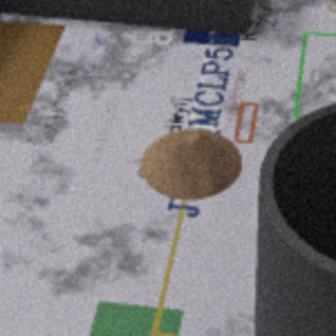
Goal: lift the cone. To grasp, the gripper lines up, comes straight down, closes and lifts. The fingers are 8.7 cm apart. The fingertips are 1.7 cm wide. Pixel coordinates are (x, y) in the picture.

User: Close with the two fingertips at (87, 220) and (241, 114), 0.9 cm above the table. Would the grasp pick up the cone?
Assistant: No.
